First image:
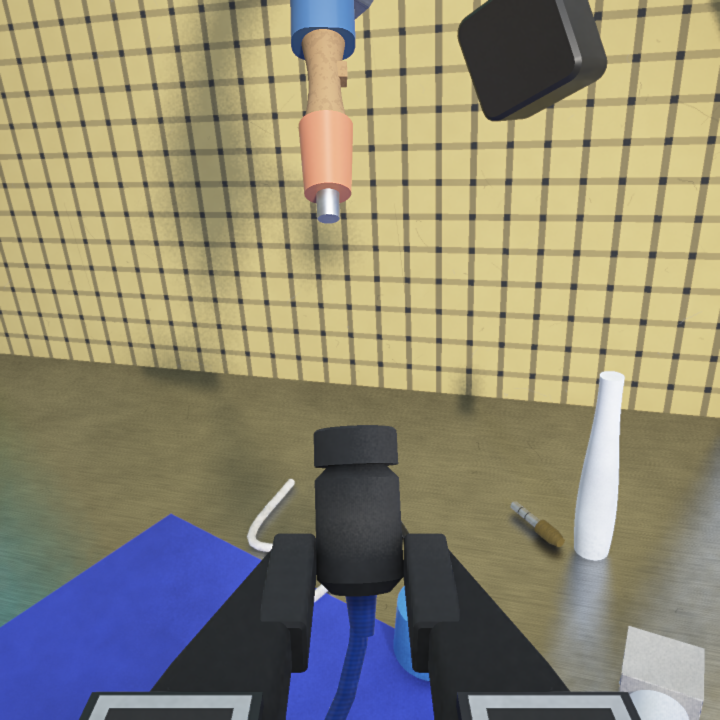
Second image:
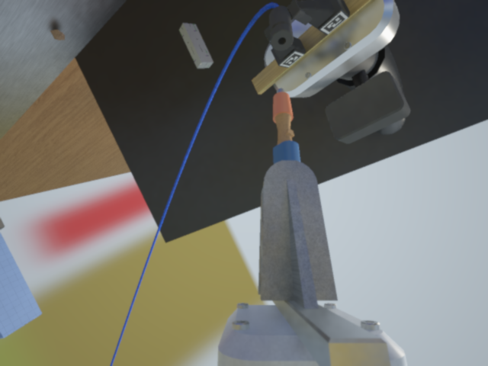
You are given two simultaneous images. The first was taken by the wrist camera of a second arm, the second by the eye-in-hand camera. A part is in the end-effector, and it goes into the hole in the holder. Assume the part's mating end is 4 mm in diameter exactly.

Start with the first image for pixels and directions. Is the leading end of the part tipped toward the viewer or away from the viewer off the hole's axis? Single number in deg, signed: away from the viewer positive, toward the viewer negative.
0.0

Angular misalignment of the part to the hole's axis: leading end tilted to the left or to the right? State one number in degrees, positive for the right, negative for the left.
0.0

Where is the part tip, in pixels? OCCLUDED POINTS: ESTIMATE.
(328, 218)

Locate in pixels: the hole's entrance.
(355, 429)

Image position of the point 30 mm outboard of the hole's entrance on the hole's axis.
(348, 249)

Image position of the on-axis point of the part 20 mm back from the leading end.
(325, 113)

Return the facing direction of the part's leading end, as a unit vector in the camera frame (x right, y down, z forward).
[0.04, 0.98, -0.21]

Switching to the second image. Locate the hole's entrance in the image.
(282, 41)

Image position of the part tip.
(280, 90)

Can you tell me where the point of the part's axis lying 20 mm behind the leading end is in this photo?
(283, 122)

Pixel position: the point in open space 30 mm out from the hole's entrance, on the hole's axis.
(285, 79)

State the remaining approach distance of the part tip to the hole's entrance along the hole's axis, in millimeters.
36.1 mm

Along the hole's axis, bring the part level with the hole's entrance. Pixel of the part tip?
(276, 43)

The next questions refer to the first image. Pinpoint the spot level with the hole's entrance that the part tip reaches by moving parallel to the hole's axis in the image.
(335, 431)

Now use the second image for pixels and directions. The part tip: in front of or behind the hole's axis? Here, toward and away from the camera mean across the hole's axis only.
Behind

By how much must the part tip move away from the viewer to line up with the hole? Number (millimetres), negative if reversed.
-1.1
